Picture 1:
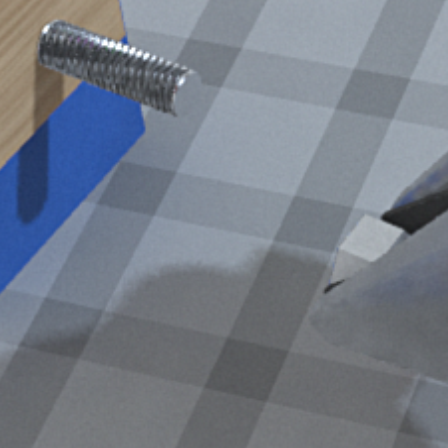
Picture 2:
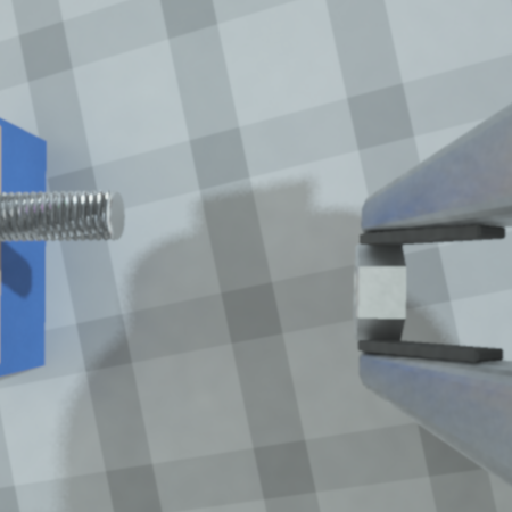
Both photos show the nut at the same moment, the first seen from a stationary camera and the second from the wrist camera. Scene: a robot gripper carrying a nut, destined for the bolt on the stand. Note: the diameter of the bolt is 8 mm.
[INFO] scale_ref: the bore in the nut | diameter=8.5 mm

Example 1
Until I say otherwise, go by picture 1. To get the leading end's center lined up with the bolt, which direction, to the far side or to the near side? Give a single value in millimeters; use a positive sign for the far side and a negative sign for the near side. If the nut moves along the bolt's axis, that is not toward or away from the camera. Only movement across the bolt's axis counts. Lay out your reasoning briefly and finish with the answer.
Picture 1: leading end at (352, 258), bolt at (188, 95)
Picture 2: leading end at (355, 292), bolt at (118, 215)
Let g be the gap along the axis, d the offset away from picture 1's camera, and s the offset downward in picture 1
s ≈ 13.8 mm
In picture 1 it looks 31.0 mm out along the axis: 0.88 g + 0.47 d - 0.01 s = 31.0
In picture 2 it looks 12.3 mm across the axis (down is positive): -0.51 d + 0.86 s = 12.3
Solving: g = 35.8 mm, d = -0.8 mm
So: 0.8

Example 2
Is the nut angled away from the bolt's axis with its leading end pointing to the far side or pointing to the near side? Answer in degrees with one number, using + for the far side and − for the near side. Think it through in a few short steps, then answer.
Leading end at (352, 258)
10 mm back along its center line: (411, 283)
If it were straight, that would be at (411, 282)
The difference has a component of 0.4 px to the far side
At about 2.47 px/mm, that's 0.4 / 2.47 = 0.2 mm
Its back end leans asin(0.2 / 10) = 1° that way, so its leading end points to the near side
So: -1

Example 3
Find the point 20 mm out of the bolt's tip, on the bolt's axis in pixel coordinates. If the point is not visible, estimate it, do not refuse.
(298, 137)

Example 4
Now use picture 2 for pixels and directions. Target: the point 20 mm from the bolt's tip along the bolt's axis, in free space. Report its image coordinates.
(246, 213)

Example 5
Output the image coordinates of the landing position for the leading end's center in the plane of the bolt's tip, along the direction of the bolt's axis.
(131, 290)

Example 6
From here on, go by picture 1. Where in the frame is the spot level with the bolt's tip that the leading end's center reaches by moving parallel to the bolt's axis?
(152, 177)

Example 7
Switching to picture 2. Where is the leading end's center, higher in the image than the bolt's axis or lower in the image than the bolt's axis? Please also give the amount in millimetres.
12.0 mm lower
